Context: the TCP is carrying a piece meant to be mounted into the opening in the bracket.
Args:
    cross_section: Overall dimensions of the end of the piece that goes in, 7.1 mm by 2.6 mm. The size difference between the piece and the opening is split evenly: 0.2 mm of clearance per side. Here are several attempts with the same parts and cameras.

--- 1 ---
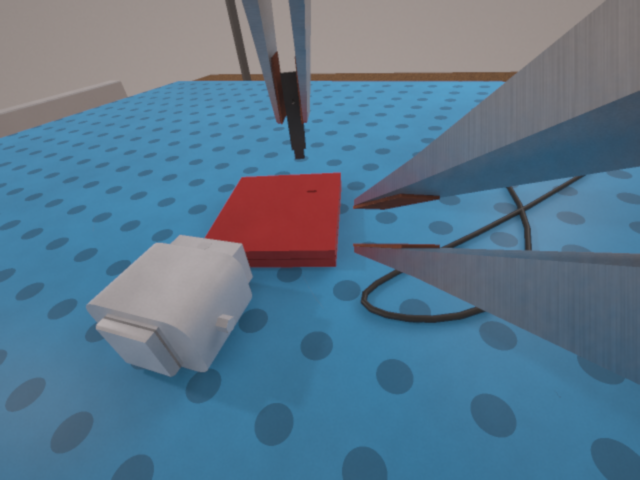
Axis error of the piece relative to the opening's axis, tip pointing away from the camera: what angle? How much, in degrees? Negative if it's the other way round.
-6

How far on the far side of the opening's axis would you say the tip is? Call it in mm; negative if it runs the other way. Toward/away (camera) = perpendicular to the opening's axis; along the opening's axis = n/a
9.1
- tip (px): (300, 158)
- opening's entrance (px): (311, 191)

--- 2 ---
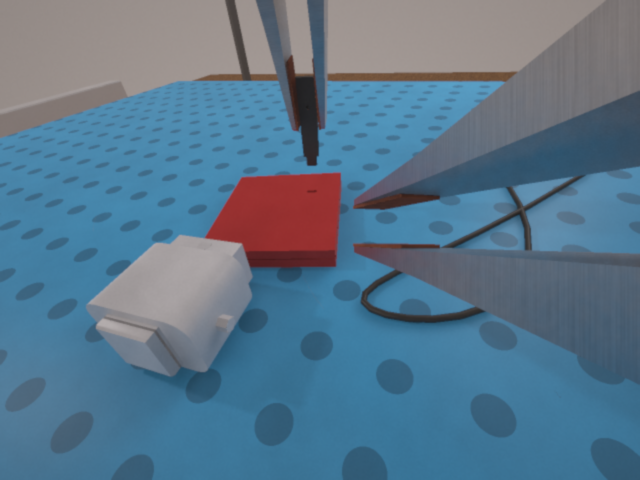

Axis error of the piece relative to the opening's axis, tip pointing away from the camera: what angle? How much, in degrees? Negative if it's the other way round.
-1

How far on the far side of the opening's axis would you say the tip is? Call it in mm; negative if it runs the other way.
-1.8
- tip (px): (312, 165)
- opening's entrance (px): (311, 191)

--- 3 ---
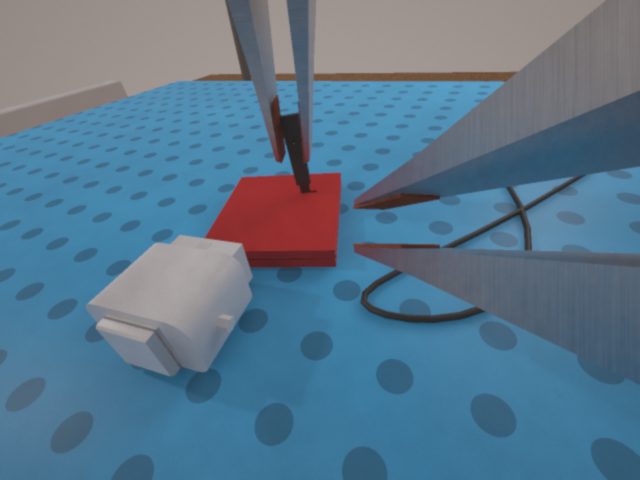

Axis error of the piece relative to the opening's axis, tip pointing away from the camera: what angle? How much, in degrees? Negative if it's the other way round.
-4

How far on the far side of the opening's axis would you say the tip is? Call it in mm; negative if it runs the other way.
-1.2
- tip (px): (305, 192)
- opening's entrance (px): (311, 191)

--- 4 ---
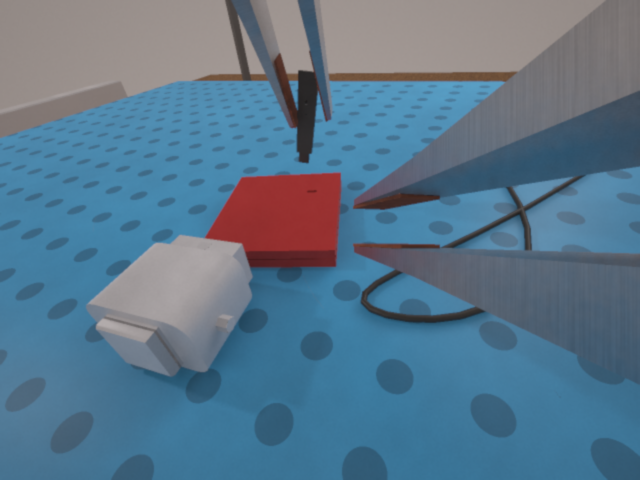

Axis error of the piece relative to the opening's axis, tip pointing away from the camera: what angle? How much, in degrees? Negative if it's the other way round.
-4

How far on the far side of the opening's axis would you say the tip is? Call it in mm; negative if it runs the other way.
-1.8
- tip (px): (303, 162)
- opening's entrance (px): (311, 191)

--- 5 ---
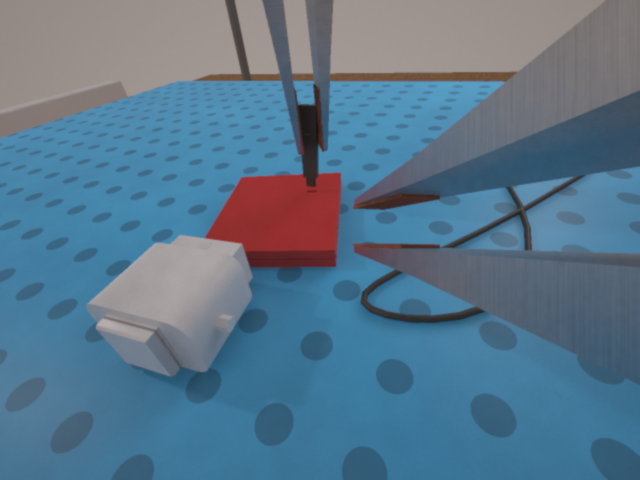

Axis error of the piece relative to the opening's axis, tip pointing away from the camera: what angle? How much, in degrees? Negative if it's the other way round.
-4

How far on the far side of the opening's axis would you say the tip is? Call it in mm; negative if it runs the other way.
-0.1
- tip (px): (311, 186)
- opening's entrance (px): (311, 191)

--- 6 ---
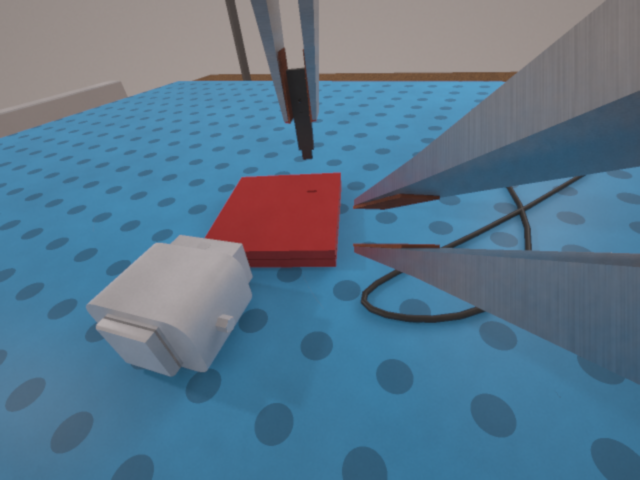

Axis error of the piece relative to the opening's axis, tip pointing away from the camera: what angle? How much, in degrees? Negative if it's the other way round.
0

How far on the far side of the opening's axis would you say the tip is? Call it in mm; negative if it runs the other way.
0.0
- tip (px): (307, 158)
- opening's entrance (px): (311, 191)

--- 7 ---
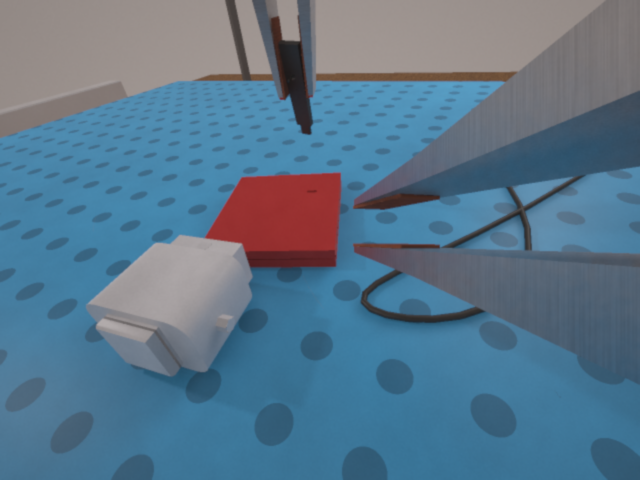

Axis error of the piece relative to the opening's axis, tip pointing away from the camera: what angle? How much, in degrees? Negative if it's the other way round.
16

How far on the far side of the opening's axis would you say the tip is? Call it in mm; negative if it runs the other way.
2.8
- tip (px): (306, 133)
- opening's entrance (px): (311, 191)

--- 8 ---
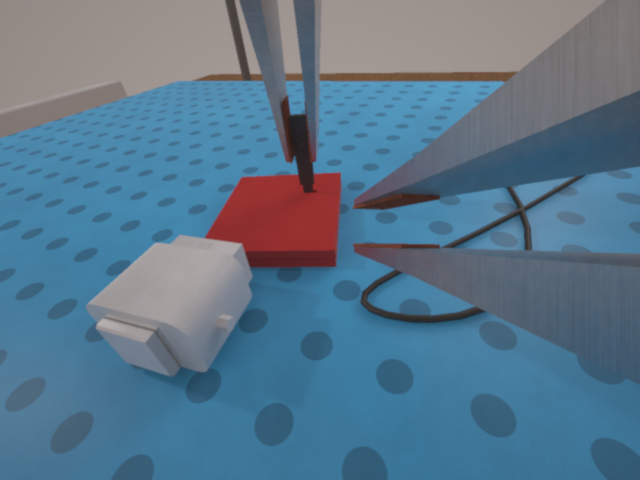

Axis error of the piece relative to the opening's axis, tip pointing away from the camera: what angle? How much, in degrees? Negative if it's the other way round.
0

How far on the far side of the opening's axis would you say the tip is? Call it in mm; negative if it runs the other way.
-0.4
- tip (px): (308, 191)
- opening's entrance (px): (311, 191)
